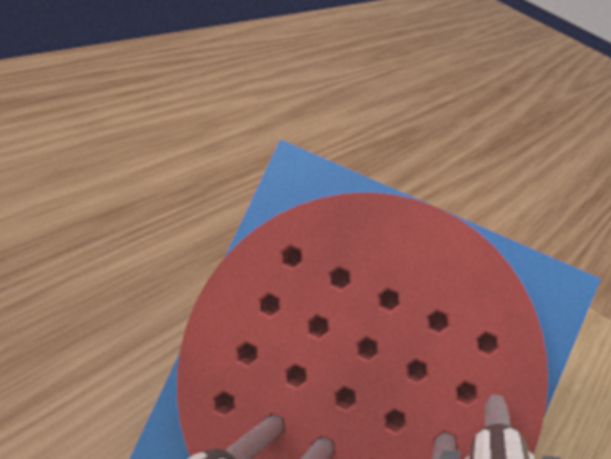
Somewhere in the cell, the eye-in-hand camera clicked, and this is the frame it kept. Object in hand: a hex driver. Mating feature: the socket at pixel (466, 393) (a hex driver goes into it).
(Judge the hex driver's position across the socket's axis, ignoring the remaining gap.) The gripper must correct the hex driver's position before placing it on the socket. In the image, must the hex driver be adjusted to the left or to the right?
To the left

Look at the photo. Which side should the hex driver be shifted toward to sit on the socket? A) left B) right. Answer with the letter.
A

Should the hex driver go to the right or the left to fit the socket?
It should go to the left.

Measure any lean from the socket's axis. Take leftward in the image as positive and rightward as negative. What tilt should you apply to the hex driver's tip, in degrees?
2.5°

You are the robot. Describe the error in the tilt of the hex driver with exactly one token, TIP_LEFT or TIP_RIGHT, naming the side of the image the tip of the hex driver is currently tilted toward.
TIP_RIGHT

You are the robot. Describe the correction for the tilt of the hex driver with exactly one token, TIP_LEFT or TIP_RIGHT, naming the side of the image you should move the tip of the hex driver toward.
TIP_LEFT

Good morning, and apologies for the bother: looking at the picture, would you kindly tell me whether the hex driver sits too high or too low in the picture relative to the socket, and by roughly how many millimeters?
Too low, by 2.0 mm

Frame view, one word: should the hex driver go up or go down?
up

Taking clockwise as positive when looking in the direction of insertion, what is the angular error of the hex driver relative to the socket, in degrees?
-20.2°

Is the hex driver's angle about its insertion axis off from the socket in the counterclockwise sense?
Yes.
